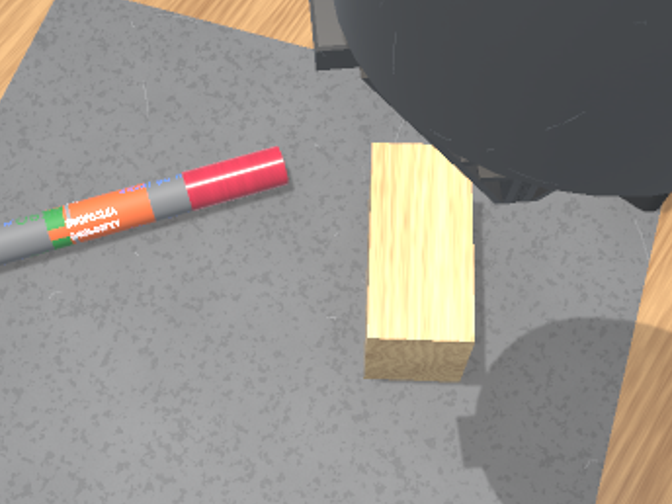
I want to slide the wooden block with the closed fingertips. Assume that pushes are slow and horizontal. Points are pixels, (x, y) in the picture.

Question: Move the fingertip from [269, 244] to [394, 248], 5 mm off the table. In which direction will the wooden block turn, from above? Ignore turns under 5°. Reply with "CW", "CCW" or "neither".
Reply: CW
